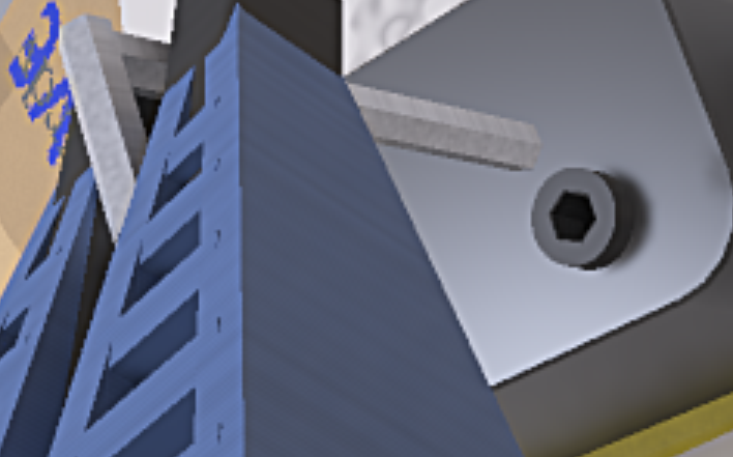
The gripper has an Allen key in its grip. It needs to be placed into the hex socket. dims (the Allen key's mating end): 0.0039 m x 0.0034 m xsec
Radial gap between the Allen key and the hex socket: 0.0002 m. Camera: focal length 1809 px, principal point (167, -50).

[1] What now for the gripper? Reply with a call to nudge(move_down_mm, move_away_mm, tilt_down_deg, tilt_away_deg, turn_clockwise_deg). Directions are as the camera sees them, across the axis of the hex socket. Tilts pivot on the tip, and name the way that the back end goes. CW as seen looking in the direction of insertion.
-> nudge(4.3, 2.8, -1, -8, 10)
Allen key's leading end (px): (526, 148)
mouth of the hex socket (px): (572, 216)
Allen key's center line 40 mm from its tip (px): (91, 55)
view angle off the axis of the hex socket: 35 deg
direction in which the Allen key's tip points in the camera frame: [0.80, 0.21, 0.56]
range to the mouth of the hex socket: 15.3 cm
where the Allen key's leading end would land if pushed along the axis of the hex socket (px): (612, 170)
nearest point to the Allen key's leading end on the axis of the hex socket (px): (484, 197)
